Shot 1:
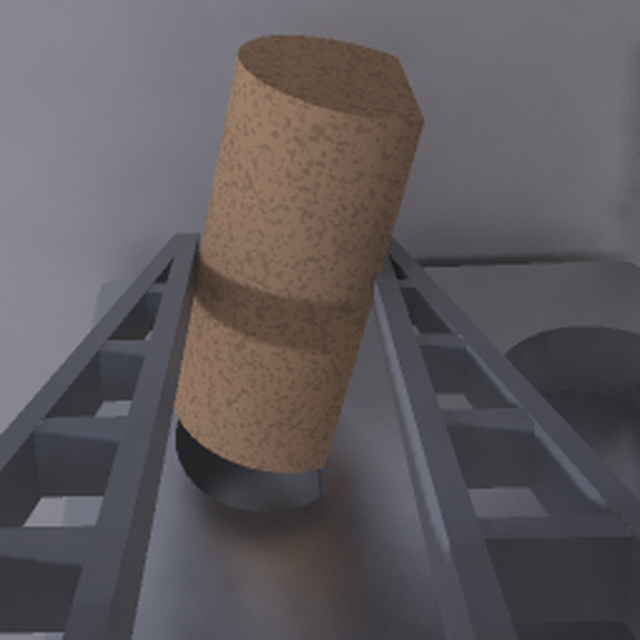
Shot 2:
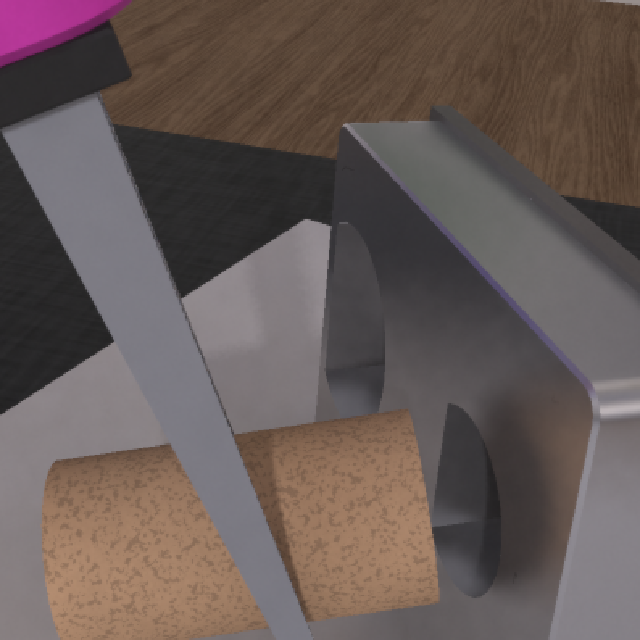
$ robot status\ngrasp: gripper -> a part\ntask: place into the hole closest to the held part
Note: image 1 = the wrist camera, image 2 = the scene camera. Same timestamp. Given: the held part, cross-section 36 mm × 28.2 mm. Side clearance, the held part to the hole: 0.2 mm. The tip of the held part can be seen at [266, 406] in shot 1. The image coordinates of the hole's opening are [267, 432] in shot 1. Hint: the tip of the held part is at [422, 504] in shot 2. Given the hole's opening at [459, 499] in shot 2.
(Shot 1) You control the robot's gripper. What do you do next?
Tilt the part's rear end 13 deg left and 12 deg closer to the camera, pivoting on its tip. Then slide it straight in.

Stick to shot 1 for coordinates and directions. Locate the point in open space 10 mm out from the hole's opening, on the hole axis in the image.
[266, 398]

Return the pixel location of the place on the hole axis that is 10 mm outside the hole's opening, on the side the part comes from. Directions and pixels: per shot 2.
[410, 505]

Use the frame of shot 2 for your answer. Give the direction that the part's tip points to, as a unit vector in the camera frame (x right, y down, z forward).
[0.99, -0.15, 0.00]

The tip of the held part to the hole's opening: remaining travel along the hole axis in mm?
7.5 mm

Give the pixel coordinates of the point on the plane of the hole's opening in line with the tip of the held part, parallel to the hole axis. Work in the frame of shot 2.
[459, 499]

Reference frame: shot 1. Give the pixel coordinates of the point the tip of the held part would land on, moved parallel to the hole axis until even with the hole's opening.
[267, 432]
